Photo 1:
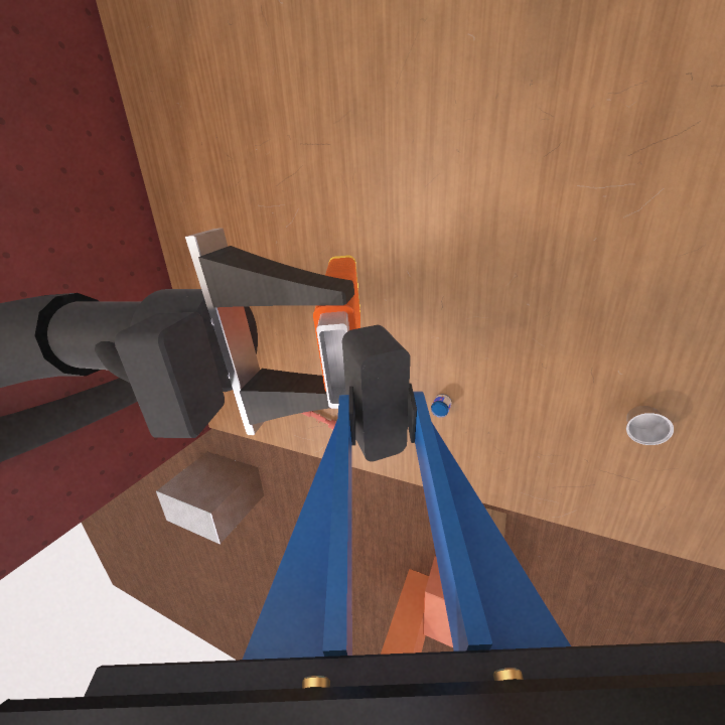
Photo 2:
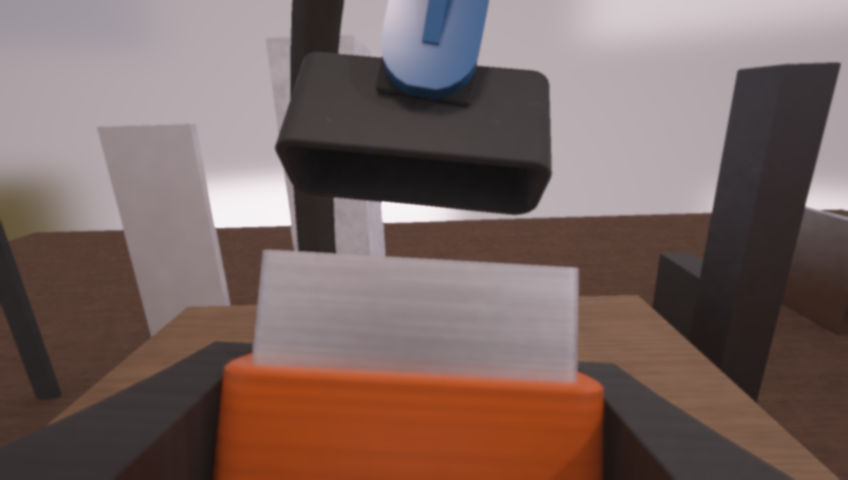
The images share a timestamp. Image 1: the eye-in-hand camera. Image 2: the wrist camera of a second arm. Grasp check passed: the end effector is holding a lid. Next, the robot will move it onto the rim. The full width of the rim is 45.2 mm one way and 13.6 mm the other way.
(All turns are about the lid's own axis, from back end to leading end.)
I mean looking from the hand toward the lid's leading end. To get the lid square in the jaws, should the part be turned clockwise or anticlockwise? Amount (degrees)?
Anticlockwise, 0.5 deg

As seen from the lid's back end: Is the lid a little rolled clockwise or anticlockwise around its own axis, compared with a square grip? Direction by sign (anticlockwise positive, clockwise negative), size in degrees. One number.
-0.5

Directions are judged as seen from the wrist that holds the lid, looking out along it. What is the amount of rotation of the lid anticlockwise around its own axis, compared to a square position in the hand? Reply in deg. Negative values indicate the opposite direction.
-0.5

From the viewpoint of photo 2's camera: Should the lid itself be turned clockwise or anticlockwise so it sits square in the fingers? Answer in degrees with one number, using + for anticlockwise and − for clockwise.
-0.5
